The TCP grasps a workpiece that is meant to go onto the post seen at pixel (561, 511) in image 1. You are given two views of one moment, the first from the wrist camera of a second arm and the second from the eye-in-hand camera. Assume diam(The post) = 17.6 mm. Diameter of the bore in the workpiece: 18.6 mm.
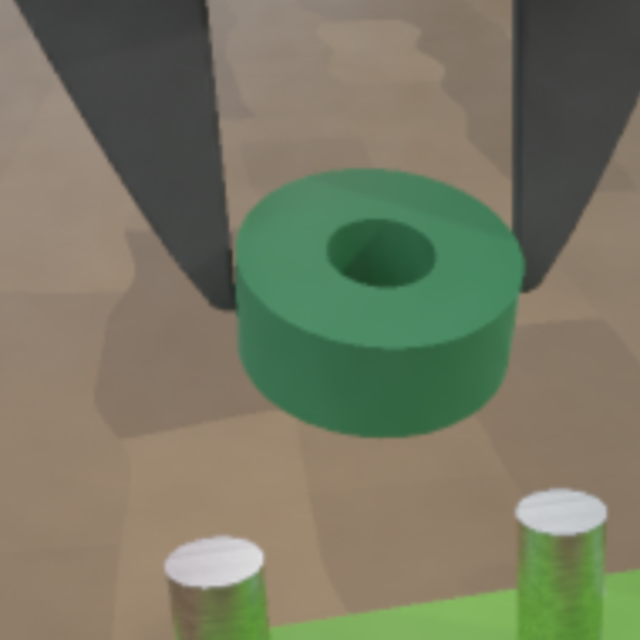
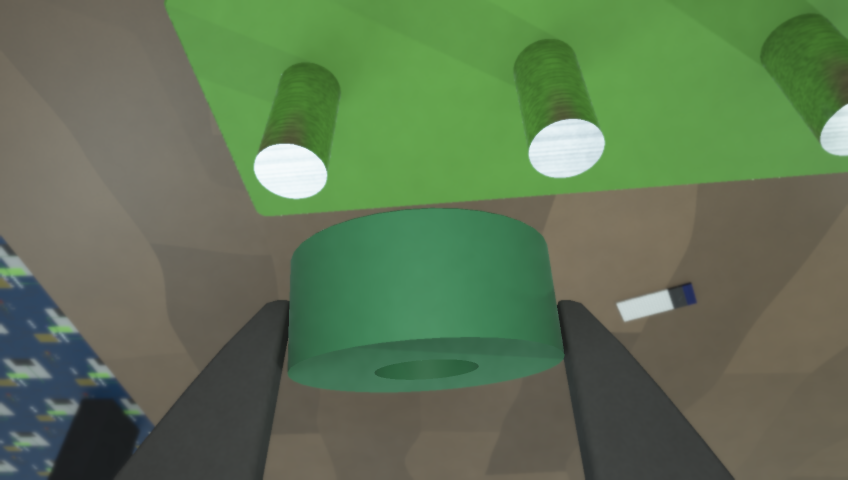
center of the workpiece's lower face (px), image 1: (374,344)
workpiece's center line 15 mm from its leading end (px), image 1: (379,278)
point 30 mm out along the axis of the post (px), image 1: (564,369)
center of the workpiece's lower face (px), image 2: (419,263)
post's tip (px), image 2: (566,149)
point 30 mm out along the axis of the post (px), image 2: (590,243)
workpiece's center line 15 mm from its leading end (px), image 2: (424,340)
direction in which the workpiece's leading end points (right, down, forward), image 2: [-0.06, -0.92, 0.39]
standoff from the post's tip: 37 mm
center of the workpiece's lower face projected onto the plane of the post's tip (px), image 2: (420,143)
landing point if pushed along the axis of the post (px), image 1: (383,522)

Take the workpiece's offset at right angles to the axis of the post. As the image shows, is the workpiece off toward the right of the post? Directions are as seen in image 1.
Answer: No

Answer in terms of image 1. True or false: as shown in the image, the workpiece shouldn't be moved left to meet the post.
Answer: True

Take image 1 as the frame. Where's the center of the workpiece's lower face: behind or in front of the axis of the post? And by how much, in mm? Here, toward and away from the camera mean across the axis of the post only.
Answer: in front, 4 mm

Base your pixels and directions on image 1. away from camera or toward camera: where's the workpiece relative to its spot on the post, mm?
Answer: toward camera, 4 mm

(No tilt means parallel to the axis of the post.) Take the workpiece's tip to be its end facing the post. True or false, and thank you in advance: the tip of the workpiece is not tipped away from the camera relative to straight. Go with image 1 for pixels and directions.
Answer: False

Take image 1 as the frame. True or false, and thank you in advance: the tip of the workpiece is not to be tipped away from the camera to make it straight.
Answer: True

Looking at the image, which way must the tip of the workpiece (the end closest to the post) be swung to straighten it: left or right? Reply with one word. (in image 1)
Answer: right

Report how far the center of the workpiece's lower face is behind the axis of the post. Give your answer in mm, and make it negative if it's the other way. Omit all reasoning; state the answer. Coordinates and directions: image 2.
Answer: -8

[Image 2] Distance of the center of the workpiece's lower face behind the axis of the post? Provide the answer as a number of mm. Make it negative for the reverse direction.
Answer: -8

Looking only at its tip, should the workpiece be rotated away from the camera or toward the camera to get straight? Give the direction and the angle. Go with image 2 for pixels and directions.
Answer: Away from the camera, 19.7°

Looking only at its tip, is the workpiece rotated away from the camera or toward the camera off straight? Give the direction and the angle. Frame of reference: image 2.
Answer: Toward the camera, 19.7°
